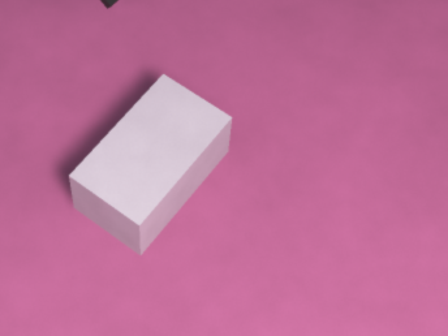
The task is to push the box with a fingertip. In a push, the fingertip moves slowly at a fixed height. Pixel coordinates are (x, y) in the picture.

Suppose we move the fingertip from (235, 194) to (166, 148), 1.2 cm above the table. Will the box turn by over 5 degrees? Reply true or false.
true
